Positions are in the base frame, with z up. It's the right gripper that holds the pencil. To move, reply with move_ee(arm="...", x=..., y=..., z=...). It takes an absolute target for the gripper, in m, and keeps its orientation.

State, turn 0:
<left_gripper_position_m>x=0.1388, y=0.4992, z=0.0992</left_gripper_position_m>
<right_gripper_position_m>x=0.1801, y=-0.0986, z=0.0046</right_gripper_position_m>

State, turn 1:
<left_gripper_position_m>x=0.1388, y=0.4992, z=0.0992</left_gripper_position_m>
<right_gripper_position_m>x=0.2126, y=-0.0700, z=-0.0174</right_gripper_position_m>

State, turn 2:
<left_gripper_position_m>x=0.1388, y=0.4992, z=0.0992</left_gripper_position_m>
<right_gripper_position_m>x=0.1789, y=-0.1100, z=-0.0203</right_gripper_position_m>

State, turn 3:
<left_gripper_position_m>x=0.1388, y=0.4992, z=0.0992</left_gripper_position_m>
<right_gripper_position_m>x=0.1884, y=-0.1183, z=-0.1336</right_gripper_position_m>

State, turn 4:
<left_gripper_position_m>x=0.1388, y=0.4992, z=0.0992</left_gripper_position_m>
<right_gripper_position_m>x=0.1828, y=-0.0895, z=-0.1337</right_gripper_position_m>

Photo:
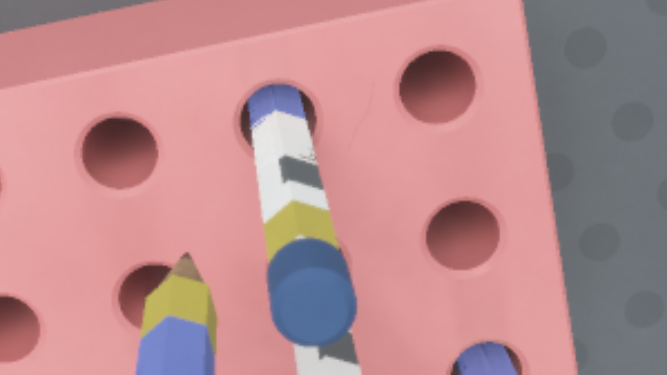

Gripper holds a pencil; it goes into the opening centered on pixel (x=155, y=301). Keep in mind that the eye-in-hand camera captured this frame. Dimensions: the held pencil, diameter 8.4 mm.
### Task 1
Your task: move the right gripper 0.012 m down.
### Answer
move_ee(arm="right", x=0.1828, y=-0.0895, z=-0.1457)
